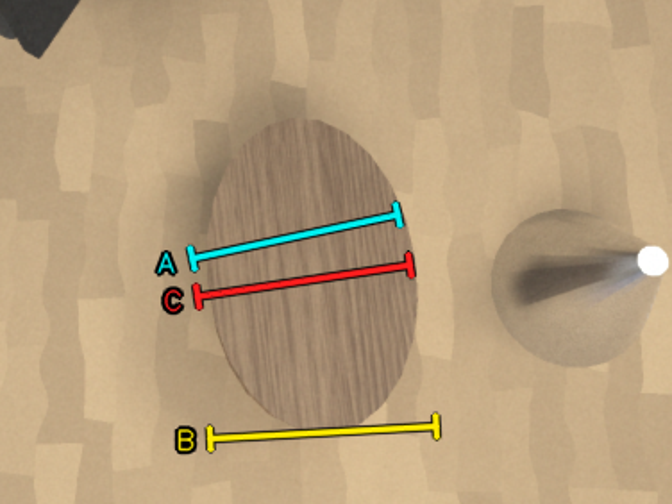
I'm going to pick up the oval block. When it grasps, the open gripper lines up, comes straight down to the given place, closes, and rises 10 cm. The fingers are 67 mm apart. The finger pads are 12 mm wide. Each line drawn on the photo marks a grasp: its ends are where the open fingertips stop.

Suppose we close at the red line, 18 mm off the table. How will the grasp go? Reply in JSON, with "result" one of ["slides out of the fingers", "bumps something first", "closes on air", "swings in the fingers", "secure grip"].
{"result": "secure grip"}
